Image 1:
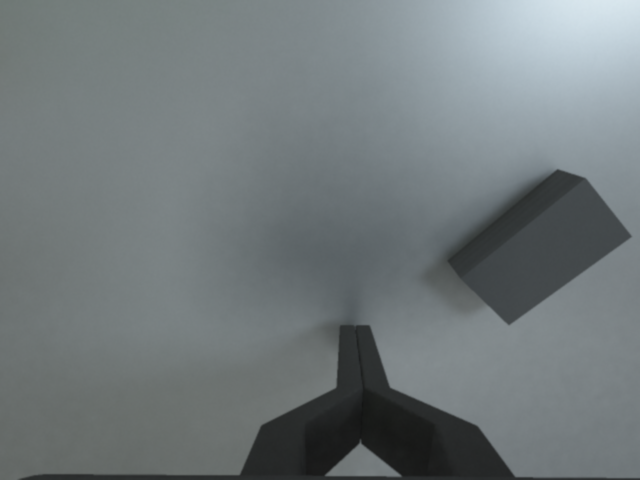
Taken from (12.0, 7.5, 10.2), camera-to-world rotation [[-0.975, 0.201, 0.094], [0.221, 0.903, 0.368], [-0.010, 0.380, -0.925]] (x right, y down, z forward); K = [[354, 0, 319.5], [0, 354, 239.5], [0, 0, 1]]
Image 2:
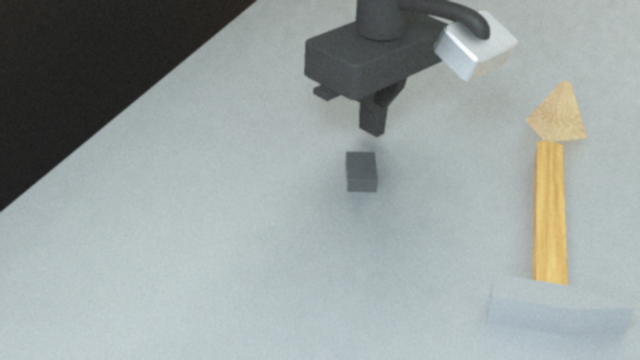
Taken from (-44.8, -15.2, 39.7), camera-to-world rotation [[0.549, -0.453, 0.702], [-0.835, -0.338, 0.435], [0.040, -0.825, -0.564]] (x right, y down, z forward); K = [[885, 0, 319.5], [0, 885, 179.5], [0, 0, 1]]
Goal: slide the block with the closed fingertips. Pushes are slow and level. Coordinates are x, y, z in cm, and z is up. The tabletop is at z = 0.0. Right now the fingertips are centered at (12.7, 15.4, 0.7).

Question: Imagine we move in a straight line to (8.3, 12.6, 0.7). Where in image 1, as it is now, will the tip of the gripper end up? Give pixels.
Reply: (485, 247)

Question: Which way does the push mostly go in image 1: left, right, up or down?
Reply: right

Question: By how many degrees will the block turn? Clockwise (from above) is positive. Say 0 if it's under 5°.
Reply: 26
